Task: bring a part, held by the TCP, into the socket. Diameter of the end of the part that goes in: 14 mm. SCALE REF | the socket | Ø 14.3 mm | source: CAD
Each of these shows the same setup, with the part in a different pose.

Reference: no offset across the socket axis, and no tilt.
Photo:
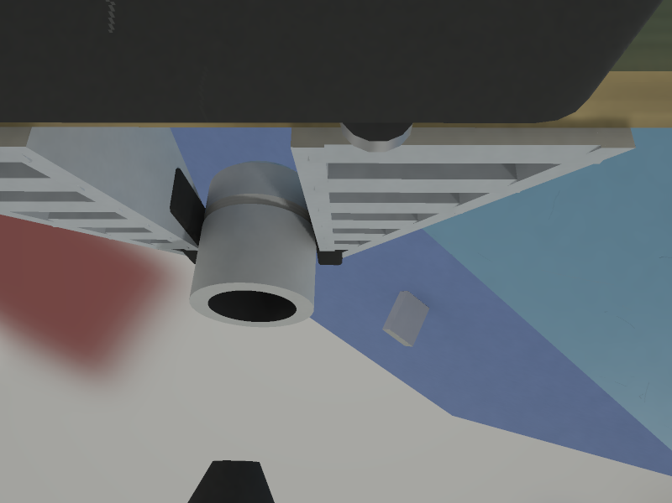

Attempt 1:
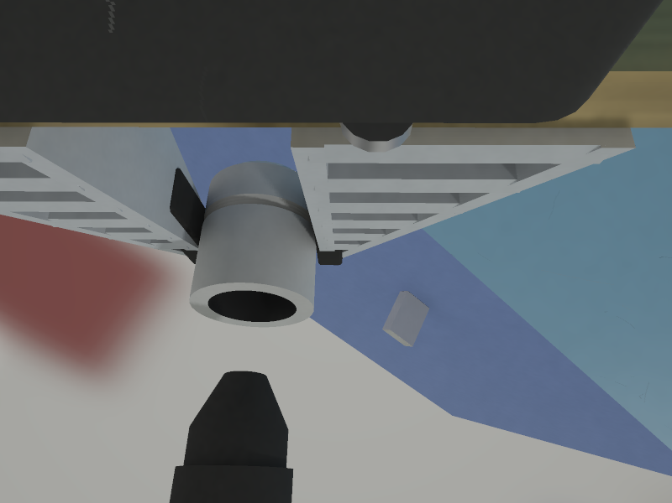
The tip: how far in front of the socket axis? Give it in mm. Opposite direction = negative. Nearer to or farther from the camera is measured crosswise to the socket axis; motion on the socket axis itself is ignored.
-0.1
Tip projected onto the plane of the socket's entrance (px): (252, 307)

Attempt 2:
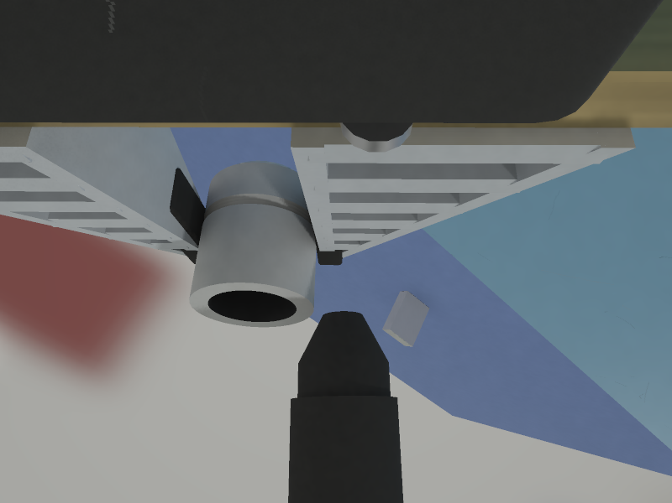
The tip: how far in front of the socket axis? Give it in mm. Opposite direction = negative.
2.1
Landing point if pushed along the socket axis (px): (342, 307)

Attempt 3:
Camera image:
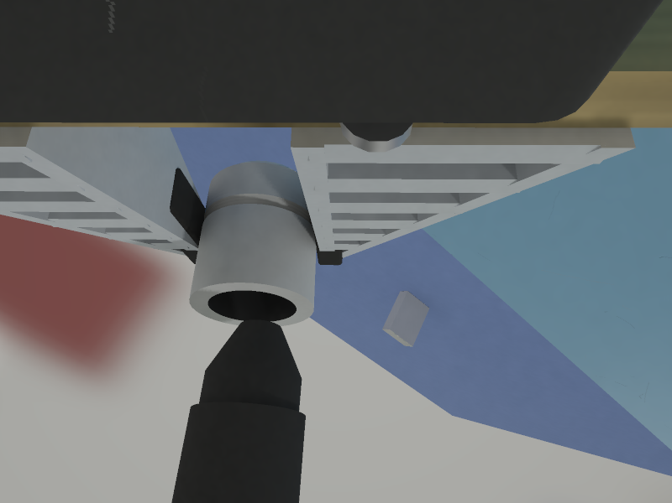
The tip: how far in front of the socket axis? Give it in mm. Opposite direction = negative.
2.8
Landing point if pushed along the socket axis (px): (263, 302)

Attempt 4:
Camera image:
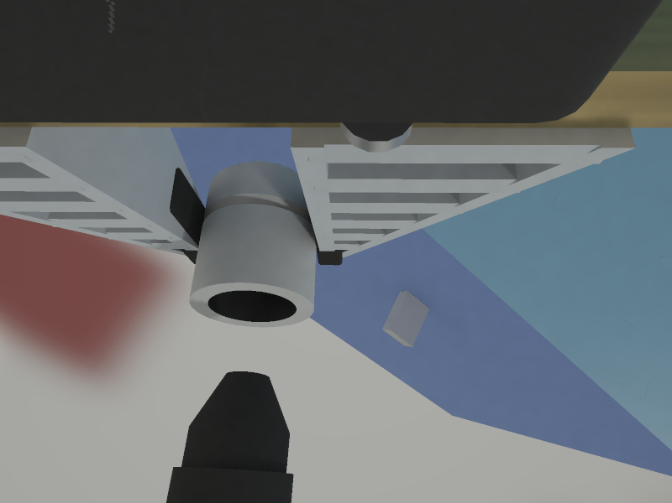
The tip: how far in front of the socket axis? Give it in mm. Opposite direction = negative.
1.5
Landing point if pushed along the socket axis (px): (255, 304)

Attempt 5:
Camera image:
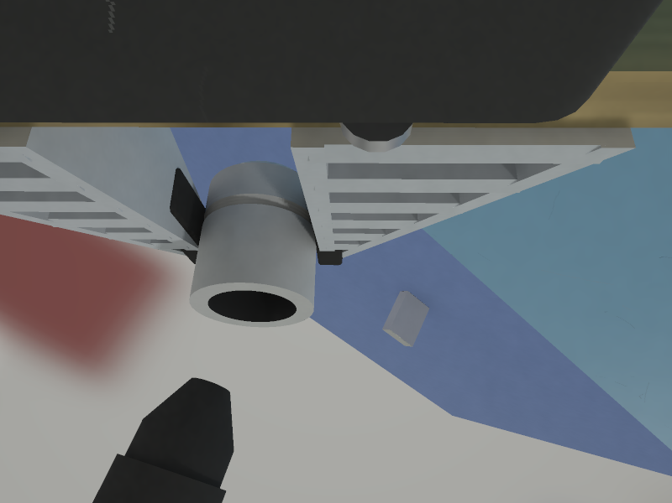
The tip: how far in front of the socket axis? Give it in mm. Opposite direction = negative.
-3.8
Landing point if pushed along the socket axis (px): (221, 312)

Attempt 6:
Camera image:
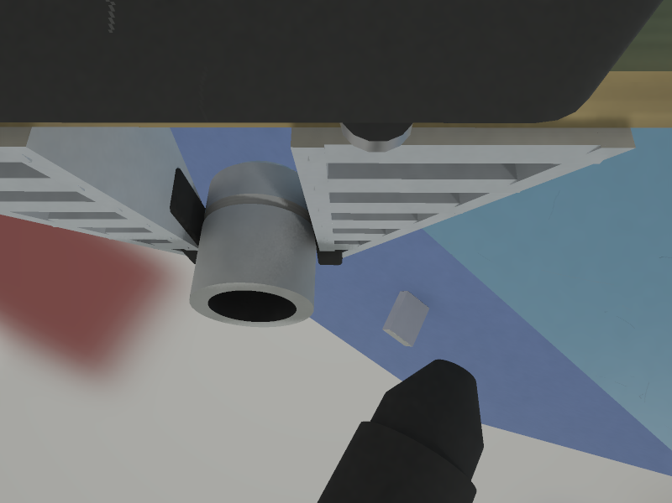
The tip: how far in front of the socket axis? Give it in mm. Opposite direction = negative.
5.0
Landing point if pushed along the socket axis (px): (445, 296)

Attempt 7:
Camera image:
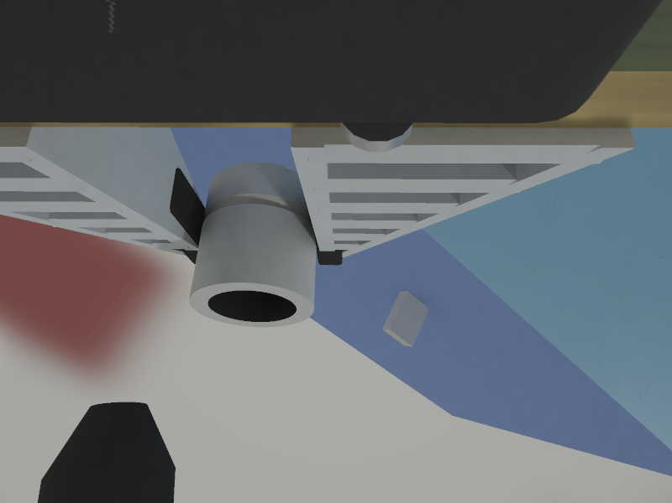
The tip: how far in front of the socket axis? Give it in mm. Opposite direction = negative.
6.2
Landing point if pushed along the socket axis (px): (148, 279)
